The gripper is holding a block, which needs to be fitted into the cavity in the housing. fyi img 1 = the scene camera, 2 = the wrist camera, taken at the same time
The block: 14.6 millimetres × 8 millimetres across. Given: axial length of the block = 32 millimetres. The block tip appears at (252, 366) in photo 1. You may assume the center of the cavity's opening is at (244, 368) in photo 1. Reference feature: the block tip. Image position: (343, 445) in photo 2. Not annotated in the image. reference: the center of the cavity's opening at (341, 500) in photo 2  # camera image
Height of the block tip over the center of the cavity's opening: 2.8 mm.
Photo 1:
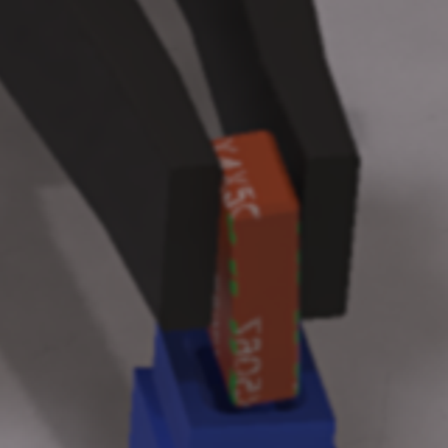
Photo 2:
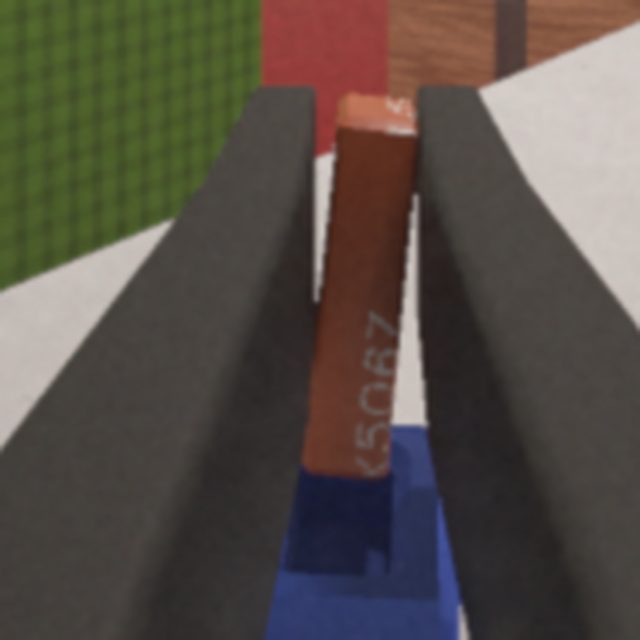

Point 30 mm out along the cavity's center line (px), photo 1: (261, 159)
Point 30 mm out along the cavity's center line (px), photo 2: (341, 179)
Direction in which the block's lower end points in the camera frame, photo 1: [0.08, 0.71, 0.70]

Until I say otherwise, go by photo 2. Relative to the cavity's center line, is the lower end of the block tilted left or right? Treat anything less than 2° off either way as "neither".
Left

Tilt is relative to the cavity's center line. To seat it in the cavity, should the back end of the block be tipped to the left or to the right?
left

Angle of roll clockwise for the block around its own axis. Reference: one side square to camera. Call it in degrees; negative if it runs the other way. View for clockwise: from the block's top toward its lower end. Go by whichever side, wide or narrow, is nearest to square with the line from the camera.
-2
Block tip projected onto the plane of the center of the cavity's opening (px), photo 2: (343, 474)

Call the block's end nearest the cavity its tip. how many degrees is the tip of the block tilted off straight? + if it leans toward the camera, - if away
+9°

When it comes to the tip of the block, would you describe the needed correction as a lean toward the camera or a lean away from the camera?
Away
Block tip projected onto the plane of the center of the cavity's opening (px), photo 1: (251, 385)

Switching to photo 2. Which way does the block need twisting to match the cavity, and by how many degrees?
Clockwise, 3°

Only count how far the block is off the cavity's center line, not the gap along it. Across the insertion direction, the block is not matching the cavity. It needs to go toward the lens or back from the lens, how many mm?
Toward the lens, 3.8 mm.

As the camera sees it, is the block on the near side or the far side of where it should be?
the far side
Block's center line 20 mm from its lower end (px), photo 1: (252, 243)
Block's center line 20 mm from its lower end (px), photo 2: (366, 228)

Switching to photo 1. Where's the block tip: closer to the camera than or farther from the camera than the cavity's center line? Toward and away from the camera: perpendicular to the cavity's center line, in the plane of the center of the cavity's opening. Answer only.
Closer

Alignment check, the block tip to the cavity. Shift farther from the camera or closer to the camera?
Farther
